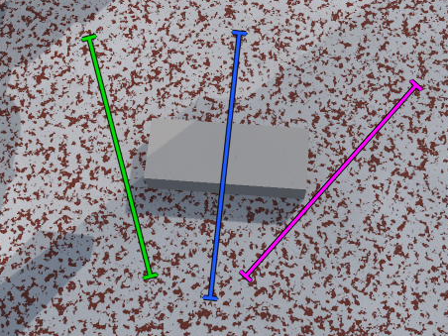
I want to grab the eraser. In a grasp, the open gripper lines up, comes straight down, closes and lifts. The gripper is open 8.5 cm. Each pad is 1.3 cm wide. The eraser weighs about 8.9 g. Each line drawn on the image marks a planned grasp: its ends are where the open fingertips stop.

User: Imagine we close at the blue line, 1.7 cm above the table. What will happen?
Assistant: The fingers miss it, and close on air.
